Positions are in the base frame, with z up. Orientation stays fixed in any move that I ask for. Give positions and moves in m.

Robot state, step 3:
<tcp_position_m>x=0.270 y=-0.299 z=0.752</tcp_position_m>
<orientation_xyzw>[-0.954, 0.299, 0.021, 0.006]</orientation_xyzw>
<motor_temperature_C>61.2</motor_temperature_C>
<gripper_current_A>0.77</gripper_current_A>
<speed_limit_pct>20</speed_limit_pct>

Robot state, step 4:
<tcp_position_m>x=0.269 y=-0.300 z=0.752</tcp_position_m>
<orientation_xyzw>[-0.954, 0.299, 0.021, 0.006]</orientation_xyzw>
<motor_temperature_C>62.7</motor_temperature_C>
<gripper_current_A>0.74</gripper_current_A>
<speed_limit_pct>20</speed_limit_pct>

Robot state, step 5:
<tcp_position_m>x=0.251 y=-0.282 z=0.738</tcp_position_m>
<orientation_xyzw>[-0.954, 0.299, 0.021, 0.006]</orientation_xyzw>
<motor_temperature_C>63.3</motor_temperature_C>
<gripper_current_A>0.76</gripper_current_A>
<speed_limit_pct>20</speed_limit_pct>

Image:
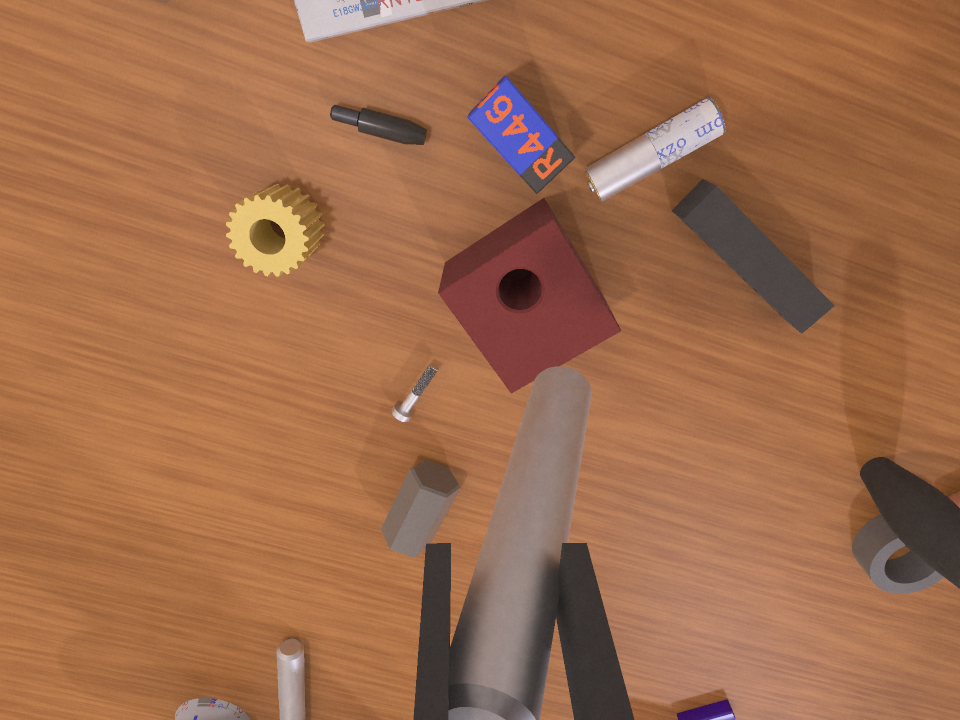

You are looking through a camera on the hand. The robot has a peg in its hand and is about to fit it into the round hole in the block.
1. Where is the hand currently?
x=0.251 y=-0.282 z=0.738
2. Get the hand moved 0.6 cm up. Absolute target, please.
x=0.251 y=-0.282 z=0.744
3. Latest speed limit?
20%
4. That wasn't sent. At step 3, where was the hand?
x=0.270 y=-0.299 z=0.752
